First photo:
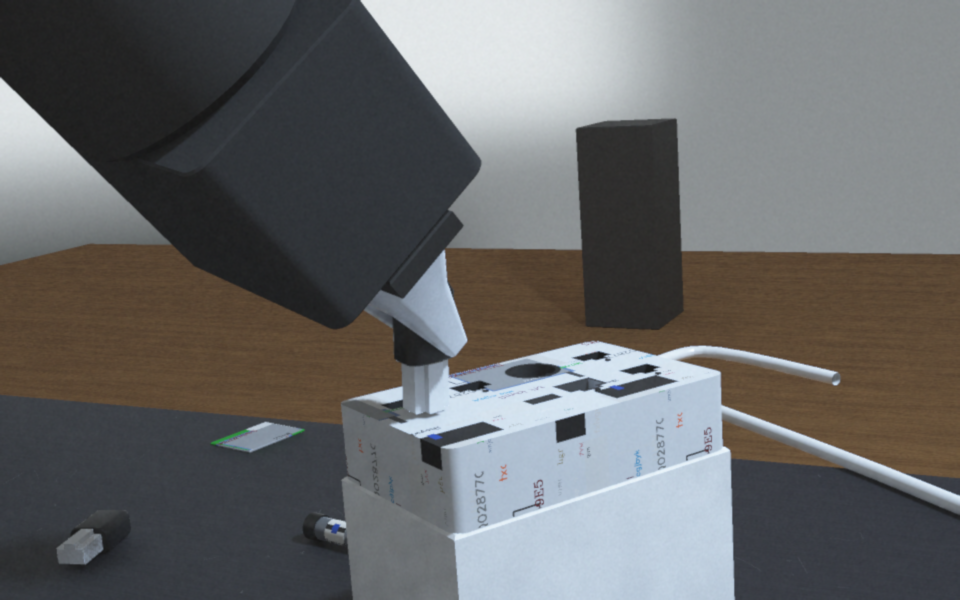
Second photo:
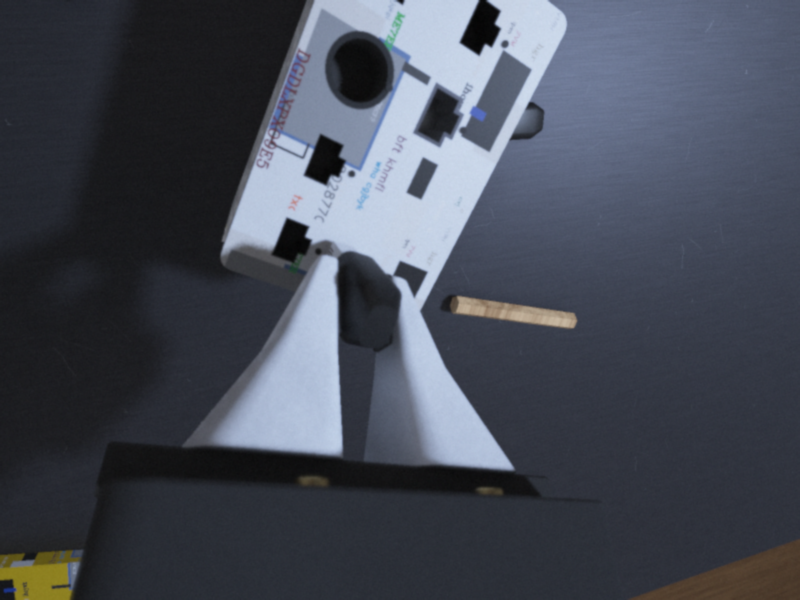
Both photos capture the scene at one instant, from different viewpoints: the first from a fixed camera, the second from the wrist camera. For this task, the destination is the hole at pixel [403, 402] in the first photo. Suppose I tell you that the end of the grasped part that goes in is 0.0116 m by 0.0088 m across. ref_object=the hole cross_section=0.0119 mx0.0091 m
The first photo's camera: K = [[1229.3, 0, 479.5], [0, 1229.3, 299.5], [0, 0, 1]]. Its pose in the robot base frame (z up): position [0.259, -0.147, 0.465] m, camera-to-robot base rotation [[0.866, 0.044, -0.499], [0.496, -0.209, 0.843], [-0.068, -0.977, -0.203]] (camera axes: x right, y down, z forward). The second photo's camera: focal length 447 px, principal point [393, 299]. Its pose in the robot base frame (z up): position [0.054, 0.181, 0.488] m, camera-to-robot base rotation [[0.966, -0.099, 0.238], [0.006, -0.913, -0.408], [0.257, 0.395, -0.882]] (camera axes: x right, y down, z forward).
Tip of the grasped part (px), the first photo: [426, 407]
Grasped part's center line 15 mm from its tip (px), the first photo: [424, 357]
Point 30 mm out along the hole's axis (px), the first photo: [394, 304]
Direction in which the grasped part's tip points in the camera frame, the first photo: [0.02, 0.96, 0.28]
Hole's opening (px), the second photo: [290, 240]
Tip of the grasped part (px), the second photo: [336, 261]
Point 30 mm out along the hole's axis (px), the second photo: [297, 278]
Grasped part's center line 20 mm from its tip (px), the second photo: [354, 289]
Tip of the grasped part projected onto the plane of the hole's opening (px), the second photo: [335, 259]
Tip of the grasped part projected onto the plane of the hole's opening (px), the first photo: [426, 413]
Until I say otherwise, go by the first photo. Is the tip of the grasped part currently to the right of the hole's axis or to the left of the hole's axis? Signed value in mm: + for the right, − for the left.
+7
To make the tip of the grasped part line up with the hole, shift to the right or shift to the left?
Left
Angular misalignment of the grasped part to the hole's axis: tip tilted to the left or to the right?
Left
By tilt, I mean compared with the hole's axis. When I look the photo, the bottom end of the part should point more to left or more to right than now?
right
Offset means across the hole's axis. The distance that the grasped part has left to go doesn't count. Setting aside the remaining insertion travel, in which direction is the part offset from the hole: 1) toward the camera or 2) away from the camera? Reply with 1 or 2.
1
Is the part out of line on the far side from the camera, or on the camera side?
On the camera side, 13 mm.
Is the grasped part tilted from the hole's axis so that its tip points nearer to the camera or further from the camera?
Further
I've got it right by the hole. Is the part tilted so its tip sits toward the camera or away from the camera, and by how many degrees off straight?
Tip away from the camera, 5°
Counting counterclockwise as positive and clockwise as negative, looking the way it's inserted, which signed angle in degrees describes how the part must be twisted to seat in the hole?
-2°
